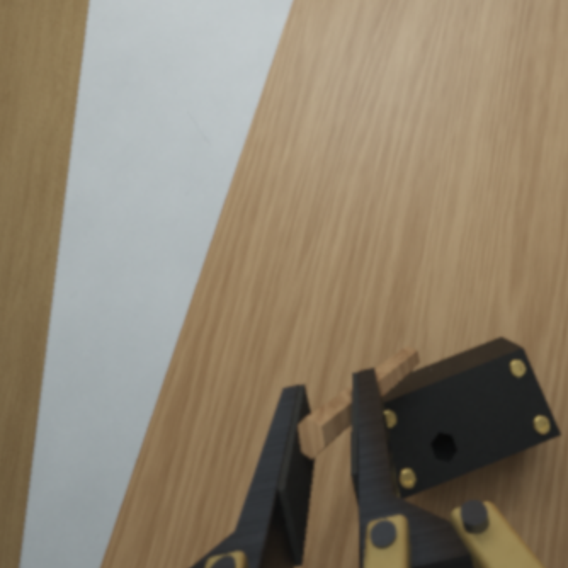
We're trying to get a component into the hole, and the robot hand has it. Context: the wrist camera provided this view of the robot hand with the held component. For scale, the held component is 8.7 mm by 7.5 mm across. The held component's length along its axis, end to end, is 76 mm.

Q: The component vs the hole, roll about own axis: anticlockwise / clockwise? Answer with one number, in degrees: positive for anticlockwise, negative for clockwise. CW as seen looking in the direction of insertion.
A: -8
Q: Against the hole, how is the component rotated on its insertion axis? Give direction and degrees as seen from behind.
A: Clockwise 8°
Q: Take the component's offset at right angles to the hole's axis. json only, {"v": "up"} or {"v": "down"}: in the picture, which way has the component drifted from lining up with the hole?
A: {"v": "up"}
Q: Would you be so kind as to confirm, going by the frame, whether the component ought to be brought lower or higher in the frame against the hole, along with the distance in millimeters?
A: Lower, 29.6 mm
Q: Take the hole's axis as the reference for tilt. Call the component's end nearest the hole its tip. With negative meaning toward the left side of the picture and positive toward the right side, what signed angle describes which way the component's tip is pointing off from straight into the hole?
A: +20°
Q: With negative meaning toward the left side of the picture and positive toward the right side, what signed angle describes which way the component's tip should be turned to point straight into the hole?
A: -20°
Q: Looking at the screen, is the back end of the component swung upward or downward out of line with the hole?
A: downward
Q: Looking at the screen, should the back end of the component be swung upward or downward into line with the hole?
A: upward
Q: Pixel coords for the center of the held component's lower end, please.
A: [409, 357]
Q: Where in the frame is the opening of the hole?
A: [444, 447]
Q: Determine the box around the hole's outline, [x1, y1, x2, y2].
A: [431, 432, 457, 462]
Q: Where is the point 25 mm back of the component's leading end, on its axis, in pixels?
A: [386, 376]
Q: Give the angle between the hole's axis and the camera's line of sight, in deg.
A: 17°
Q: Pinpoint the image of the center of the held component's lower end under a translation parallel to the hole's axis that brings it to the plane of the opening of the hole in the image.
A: [409, 356]
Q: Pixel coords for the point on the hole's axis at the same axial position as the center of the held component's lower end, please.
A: [444, 449]
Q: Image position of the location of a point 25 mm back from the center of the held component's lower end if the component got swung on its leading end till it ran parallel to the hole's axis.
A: [412, 369]
